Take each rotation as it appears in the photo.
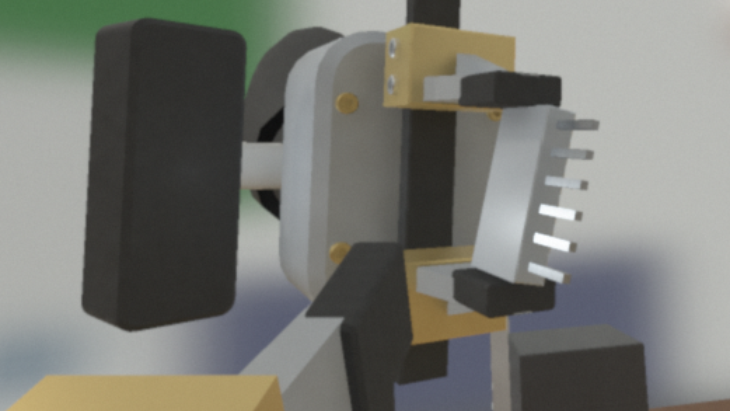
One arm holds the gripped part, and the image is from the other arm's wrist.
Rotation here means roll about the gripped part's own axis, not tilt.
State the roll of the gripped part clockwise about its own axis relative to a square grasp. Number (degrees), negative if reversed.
11
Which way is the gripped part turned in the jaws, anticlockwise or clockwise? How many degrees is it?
11° clockwise
